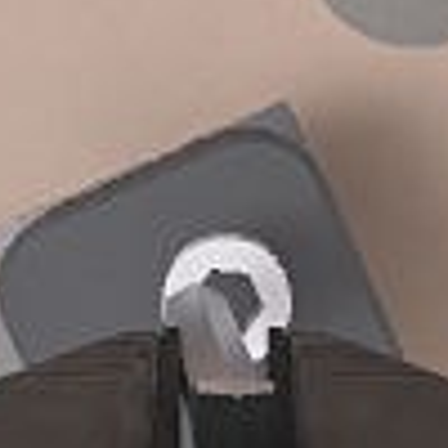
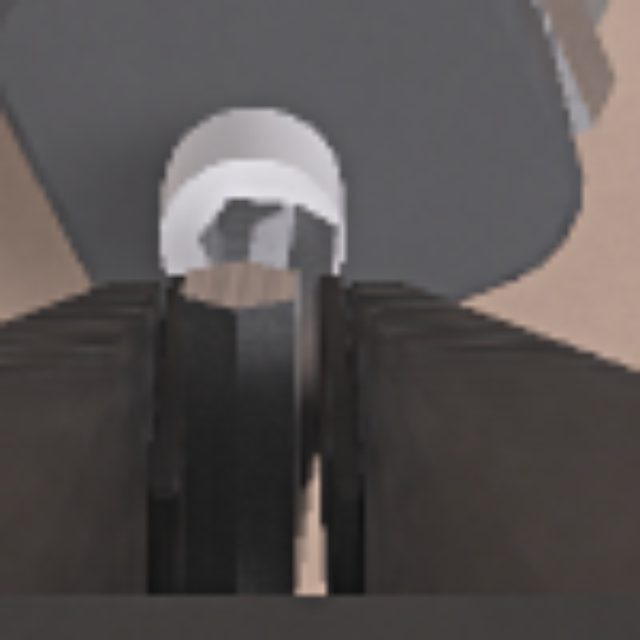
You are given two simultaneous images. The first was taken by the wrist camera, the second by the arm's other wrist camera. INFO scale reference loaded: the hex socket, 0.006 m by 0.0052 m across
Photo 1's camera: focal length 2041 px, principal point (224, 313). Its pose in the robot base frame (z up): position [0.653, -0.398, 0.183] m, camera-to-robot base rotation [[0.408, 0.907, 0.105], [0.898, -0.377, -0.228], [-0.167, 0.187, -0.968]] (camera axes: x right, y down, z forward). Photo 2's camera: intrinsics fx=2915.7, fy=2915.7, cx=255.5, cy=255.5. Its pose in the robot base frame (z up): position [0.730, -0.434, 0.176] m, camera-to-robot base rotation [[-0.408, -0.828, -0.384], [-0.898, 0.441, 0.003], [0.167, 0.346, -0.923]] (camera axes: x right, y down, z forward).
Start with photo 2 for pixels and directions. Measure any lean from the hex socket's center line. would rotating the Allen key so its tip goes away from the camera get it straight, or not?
no
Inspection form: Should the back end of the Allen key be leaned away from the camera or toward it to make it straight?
The back end should be leaned 3° away from the camera.
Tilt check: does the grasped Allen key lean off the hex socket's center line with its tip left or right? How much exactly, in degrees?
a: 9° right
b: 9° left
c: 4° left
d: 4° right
d
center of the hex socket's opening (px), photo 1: (226, 303)
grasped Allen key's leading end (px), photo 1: (195, 313)
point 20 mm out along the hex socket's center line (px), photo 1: (229, 334)
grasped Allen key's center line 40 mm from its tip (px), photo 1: (234, 430)
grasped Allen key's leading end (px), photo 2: (296, 246)
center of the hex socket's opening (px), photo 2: (252, 243)
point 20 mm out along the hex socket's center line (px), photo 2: (248, 414)
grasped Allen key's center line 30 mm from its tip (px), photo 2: (257, 489)
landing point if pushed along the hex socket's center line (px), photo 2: (296, 233)
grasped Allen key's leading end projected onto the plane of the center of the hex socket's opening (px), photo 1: (195, 311)
